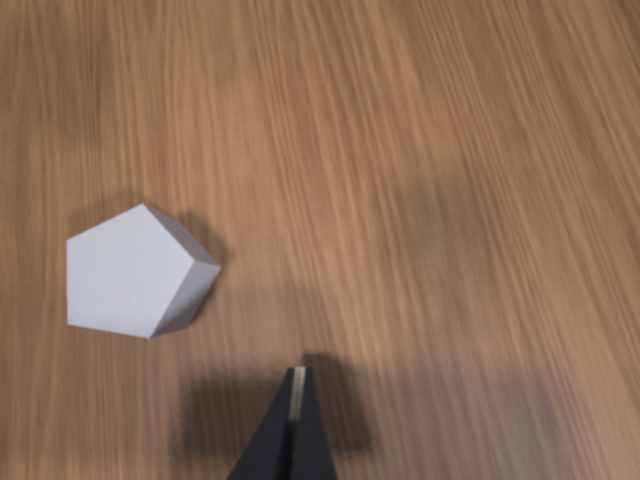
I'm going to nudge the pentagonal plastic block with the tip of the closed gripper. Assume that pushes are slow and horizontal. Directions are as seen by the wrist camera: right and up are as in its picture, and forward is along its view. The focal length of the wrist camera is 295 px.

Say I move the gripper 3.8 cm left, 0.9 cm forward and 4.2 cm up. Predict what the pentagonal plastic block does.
It slides, and turns counterclockwise by about 20° (seen from above).

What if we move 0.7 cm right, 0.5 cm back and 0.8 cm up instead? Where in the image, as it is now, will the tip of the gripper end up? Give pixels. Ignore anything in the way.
(322, 365)

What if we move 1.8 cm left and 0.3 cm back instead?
(247, 386)

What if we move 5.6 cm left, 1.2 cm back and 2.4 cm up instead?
(113, 320)

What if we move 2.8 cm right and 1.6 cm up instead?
(382, 334)
